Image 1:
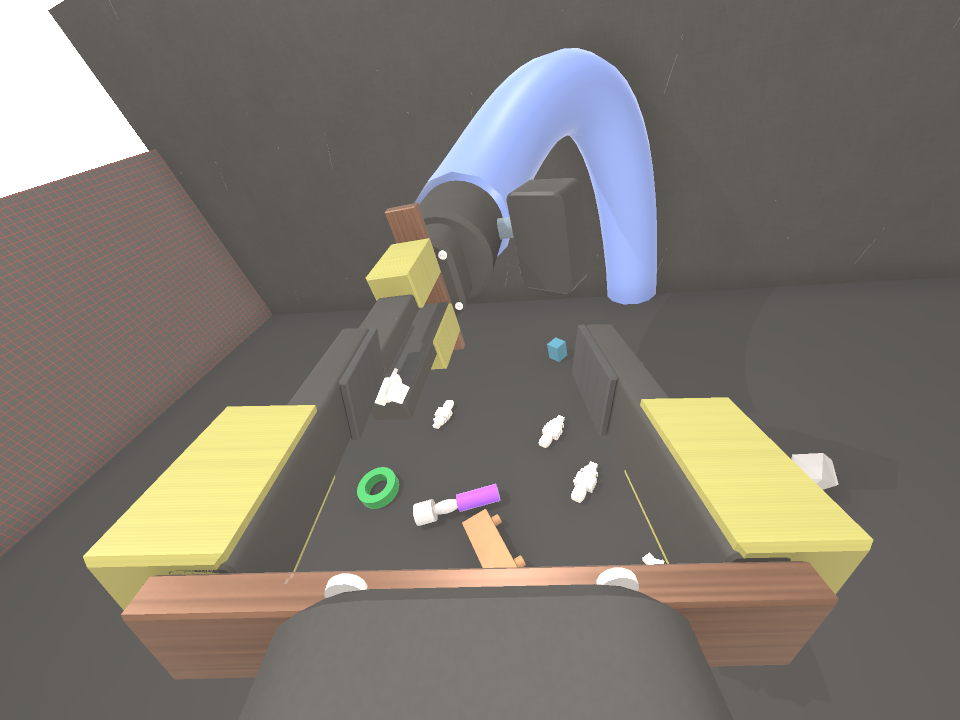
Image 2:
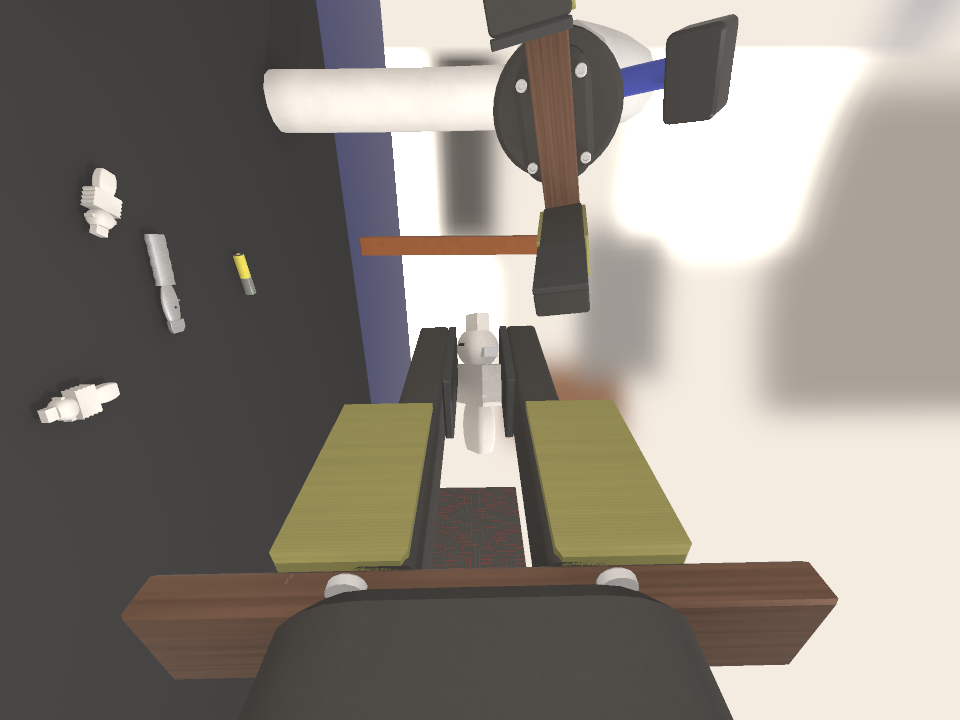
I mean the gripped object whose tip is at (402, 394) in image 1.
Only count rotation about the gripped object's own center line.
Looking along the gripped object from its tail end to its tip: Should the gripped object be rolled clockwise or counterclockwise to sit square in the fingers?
counterclockwise

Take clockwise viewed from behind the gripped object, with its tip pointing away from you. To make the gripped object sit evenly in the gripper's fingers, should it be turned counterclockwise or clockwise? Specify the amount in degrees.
31° counterclockwise

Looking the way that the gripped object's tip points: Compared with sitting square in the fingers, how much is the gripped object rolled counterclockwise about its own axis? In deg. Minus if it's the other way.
-31

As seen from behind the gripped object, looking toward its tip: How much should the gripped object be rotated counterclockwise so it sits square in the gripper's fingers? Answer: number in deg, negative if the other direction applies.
31
